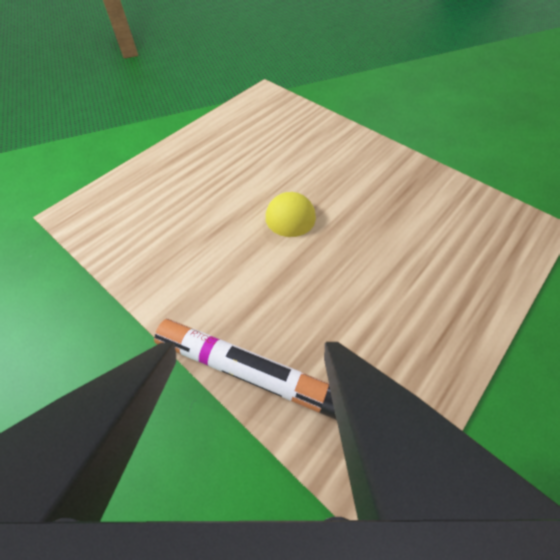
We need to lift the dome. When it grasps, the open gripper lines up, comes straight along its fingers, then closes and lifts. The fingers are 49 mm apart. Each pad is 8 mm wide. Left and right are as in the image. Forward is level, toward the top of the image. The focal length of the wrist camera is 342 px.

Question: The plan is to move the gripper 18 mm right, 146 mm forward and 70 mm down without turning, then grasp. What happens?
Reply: It slips out of the fingers as they lift.

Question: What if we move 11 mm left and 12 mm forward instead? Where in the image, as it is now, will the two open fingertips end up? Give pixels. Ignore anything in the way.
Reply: (150, 318) and (291, 317)

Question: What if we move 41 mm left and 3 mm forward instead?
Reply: (55, 343) and (201, 342)

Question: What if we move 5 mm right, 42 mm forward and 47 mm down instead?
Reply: (221, 305) and (317, 305)

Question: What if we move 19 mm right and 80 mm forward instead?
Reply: (245, 182) and (352, 181)
